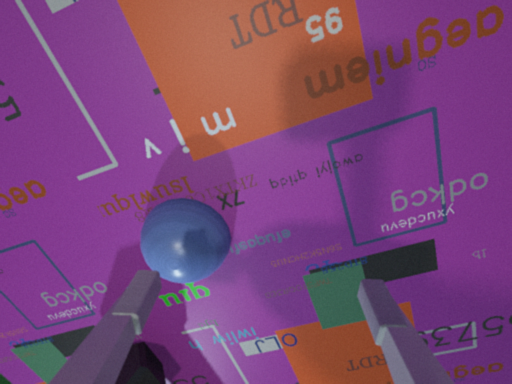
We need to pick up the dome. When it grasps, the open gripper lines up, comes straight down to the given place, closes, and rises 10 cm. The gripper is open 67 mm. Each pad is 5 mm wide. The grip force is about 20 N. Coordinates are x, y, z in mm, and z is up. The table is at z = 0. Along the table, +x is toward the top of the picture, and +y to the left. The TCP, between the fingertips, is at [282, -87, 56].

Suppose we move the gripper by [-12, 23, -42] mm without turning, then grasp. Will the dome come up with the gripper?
No.

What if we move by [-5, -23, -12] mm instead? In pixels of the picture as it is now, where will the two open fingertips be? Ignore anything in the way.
[233, 269] and [409, 276]
